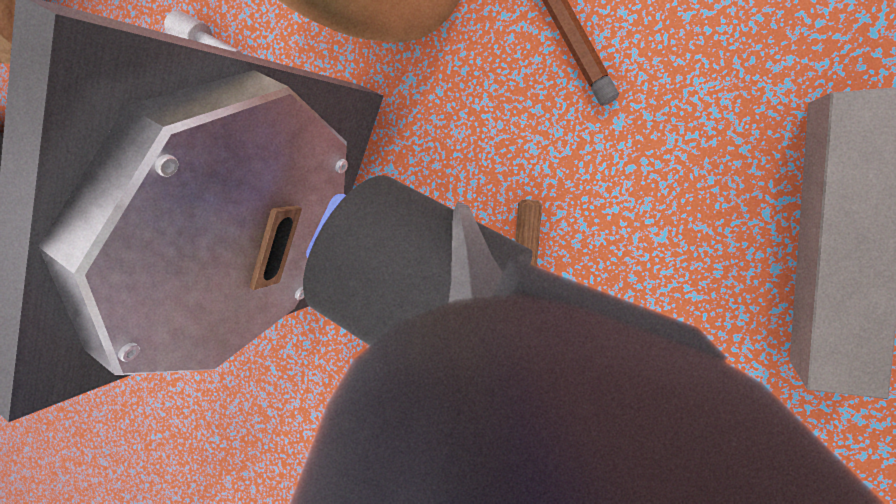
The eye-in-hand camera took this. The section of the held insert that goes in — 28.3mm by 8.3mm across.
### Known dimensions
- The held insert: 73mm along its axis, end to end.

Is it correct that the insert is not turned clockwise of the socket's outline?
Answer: No

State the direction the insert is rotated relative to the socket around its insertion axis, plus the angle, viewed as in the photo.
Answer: clockwise, 14°

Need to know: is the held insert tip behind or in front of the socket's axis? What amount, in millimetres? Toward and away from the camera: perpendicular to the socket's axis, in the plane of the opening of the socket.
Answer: In front, 8.3 mm

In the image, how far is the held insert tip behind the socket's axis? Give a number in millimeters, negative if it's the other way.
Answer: -8.3

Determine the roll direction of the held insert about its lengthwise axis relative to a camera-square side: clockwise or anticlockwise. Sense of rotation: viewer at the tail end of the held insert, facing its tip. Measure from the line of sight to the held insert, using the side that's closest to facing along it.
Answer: Anticlockwise

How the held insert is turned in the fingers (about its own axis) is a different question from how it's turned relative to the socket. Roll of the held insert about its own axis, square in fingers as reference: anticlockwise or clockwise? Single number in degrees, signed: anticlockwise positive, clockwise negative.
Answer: -14

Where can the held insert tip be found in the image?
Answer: (324, 226)

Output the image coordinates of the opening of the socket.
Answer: (278, 249)

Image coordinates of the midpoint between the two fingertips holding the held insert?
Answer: (429, 283)

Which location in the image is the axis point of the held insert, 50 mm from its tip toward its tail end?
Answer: (435, 290)

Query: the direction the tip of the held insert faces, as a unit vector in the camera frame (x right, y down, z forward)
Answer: [-0.84, -0.46, 0.29]

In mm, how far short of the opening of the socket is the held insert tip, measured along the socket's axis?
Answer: 17.0 mm

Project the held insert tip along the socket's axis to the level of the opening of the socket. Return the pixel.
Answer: (290, 206)

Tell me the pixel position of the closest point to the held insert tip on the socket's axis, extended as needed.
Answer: (310, 269)

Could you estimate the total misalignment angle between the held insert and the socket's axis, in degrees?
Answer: 0°
